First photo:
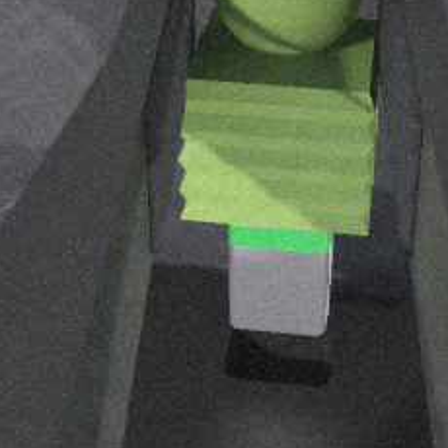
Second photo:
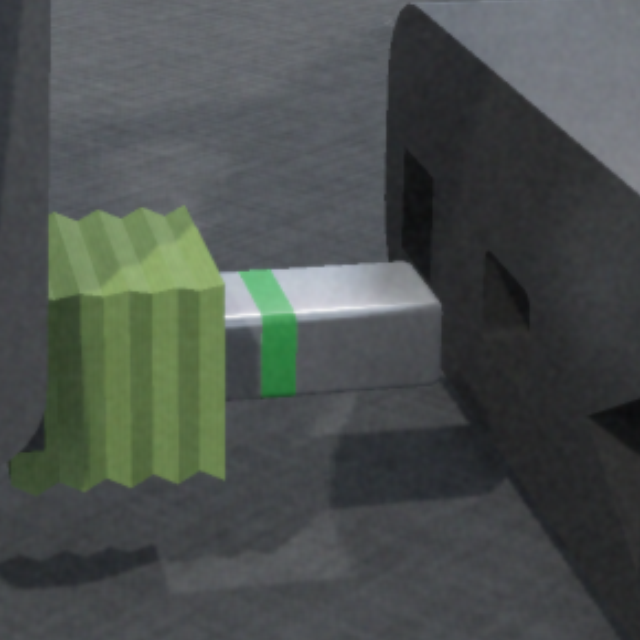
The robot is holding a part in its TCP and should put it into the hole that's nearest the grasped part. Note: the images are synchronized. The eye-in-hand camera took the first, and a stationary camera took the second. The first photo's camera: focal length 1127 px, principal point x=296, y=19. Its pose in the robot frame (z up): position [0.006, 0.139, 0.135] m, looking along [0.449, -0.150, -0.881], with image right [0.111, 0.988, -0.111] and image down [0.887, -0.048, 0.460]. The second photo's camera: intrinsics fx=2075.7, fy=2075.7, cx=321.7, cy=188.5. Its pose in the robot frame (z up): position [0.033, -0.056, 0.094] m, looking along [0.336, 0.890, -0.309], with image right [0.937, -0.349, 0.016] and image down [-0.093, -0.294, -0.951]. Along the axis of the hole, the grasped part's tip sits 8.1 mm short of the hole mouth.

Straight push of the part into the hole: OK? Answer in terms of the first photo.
Yes. It's lined up and straight, so slide it straight in.

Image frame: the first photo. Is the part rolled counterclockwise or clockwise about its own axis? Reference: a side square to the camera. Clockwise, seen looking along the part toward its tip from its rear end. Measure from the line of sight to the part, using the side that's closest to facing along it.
Clockwise
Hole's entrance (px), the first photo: x=279, y=355
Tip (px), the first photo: x=280, y=311
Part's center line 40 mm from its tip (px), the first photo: x=285, y=48
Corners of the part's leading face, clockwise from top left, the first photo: x=240, y=287, x=328, y=295, x=322, y=336, x=231, y=327
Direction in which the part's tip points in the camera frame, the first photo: [-0.02, 0.89, 0.46]
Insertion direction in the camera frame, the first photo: [-0.02, 0.89, 0.47]
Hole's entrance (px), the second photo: x=505, y=319
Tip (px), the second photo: x=423, y=321
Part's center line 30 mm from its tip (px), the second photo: x=110, y=343
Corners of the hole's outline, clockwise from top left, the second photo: x=485, y=245, x=530, y=296, x=525, y=397, x=481, y=340
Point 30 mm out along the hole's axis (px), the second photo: x=197, y=340
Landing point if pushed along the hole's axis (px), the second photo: x=505, y=316
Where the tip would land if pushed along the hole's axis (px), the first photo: x=279, y=356
